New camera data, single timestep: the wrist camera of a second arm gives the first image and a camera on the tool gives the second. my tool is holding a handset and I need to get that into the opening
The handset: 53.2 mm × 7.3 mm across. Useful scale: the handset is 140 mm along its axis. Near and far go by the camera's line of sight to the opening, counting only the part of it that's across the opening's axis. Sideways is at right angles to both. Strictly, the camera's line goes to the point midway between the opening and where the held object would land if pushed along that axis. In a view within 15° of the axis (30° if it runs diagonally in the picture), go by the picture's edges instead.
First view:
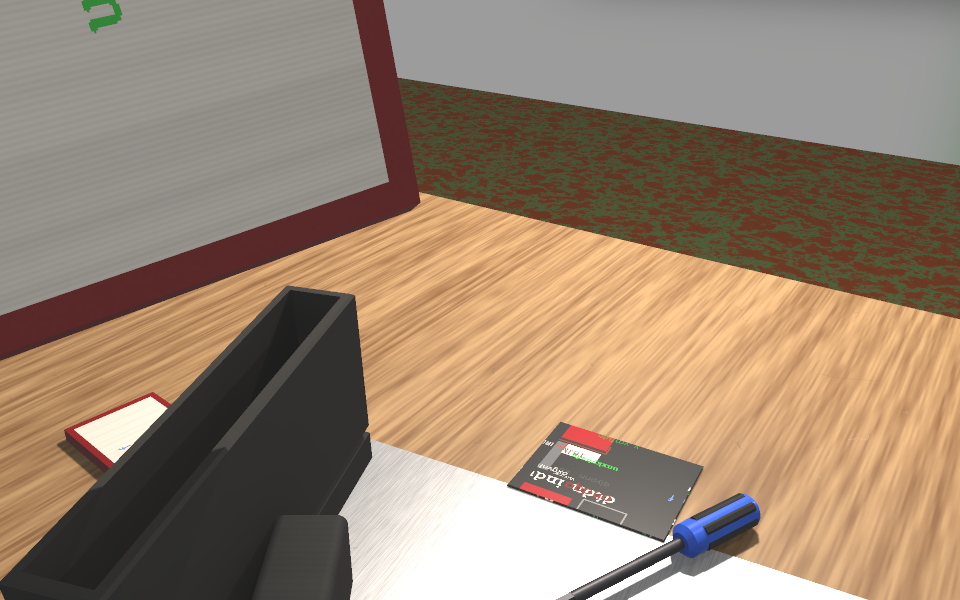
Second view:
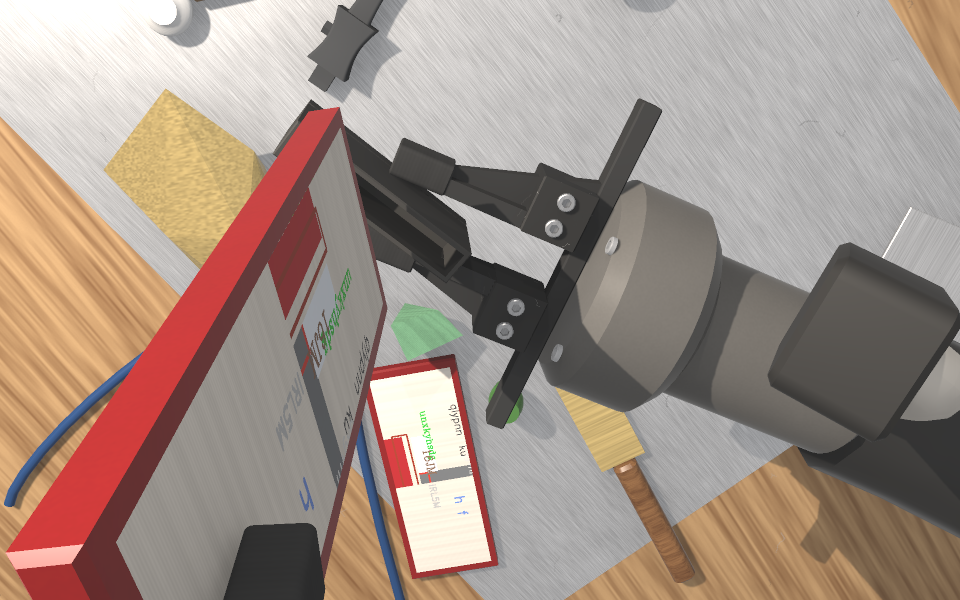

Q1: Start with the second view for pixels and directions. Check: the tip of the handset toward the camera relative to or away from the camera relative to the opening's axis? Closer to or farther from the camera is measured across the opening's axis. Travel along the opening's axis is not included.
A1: toward
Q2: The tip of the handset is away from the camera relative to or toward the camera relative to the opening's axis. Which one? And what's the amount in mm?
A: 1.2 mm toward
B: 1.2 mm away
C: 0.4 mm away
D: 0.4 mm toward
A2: A
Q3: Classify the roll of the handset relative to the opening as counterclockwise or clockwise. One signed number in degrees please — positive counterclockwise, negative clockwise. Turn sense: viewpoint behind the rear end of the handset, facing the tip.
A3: -41
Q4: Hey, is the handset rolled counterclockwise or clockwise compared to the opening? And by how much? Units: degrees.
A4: 41° clockwise
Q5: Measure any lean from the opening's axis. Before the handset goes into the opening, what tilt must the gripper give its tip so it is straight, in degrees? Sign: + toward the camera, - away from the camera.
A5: -6°
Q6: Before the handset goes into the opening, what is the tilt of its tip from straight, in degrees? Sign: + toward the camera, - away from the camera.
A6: +6°
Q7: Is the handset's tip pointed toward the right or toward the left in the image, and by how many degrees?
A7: Toward the right, 4°
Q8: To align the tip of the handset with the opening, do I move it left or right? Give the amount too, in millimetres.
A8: 5.6 mm right
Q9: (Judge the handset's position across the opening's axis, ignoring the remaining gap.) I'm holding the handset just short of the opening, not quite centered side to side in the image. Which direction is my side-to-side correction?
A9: Rightward.
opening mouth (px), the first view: [214, 405]
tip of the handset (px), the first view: [207, 275]
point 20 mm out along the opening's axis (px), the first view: [181, 254]
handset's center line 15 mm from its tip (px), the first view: [166, 151]
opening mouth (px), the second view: [375, 205]
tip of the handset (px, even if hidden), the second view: [351, 213]
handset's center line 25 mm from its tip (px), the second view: [333, 258]
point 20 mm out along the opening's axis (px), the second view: [371, 230]
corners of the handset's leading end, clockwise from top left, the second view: [315, 114], [336, 110], [383, 303], [363, 305]
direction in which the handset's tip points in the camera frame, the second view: [0.02, -0.47, 0.88]
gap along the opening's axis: 14.2 mm
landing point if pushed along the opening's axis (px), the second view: [354, 197]
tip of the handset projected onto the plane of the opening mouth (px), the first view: [227, 376]
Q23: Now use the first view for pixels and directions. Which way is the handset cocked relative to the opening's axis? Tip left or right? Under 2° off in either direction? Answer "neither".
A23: right
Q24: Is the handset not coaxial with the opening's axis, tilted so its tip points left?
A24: no
